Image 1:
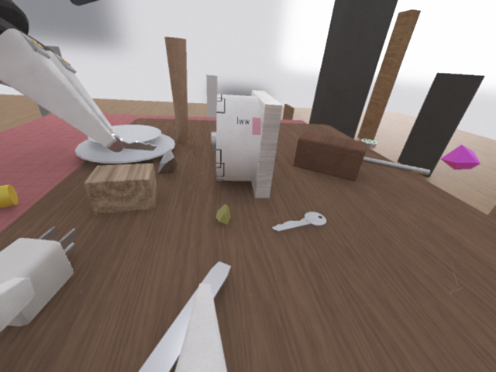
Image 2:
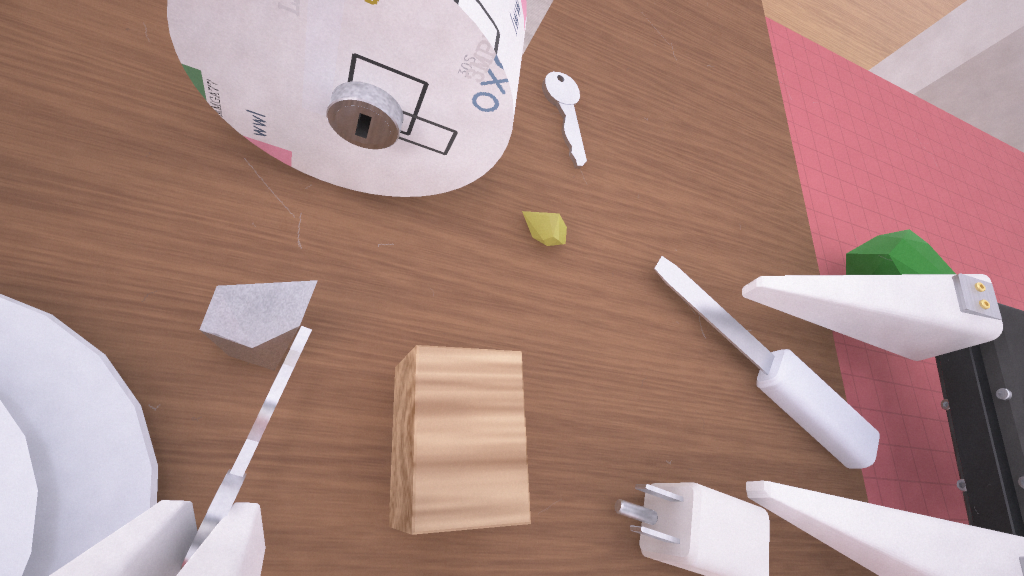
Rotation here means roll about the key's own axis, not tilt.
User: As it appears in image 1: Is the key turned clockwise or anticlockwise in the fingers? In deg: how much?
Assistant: anticlockwise, 24°
